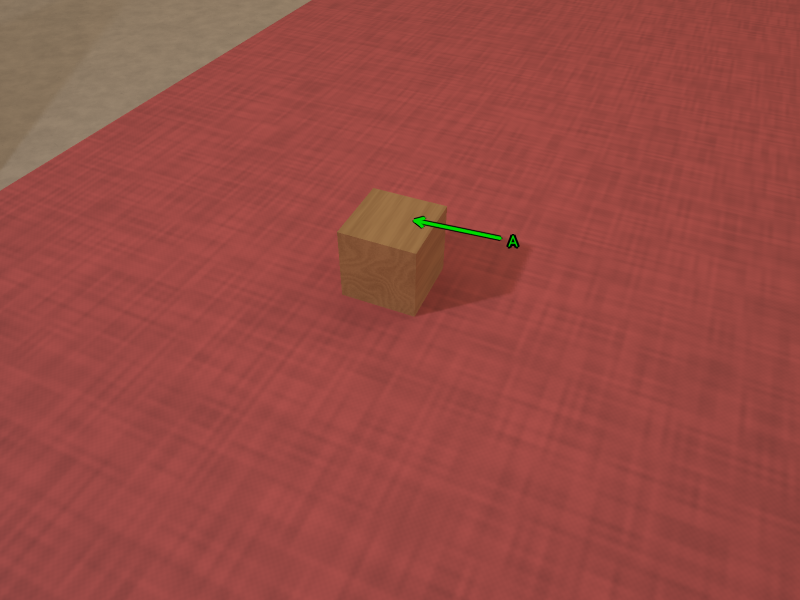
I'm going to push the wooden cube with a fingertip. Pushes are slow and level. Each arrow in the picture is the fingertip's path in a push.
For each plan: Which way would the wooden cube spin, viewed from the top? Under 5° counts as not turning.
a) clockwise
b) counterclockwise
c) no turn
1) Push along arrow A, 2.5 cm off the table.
b
